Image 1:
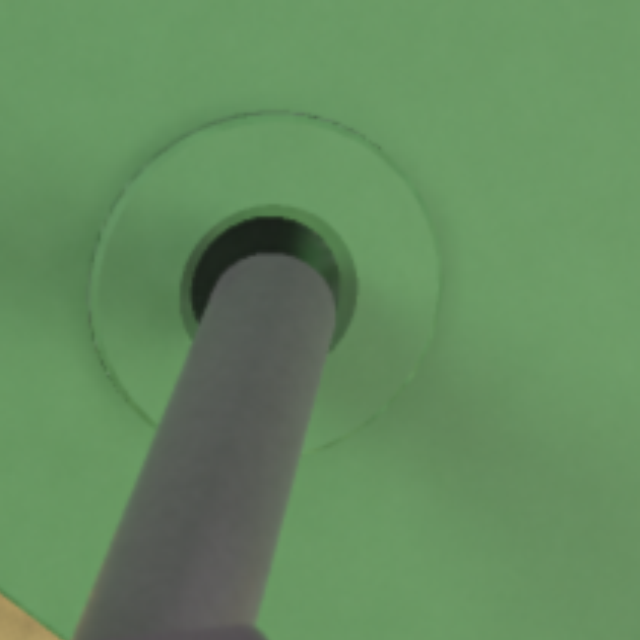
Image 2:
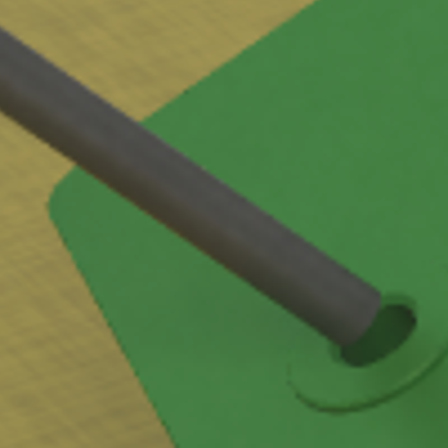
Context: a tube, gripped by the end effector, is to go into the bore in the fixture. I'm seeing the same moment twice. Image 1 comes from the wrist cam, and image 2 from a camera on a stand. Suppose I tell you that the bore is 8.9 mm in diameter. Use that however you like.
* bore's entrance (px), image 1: (268, 293)
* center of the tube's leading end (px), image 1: (272, 312)
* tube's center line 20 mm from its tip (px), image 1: (222, 462)
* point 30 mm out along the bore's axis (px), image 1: (412, 447)
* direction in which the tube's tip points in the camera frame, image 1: [0.26, -0.40, 0.88]
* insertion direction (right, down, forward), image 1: [-0.07, -0.27, 0.96]
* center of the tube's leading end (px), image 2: (358, 318)
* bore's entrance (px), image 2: (373, 330)
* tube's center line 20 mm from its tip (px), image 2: (207, 213)
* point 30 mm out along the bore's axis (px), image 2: (227, 126)
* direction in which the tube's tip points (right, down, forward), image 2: [0.80, 0.55, 0.21]
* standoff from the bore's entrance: 2.4 mm
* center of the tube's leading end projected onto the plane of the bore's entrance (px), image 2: (369, 333)
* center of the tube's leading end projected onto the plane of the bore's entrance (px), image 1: (263, 302)
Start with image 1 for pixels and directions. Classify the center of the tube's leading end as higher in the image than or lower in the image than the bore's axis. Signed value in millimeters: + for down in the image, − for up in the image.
0.5
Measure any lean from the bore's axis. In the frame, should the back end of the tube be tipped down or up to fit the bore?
up
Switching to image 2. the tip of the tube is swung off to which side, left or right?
right
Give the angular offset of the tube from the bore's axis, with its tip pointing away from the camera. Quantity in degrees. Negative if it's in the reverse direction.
-10.0
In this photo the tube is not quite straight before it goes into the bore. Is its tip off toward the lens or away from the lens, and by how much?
Toward the lens, 10.0°
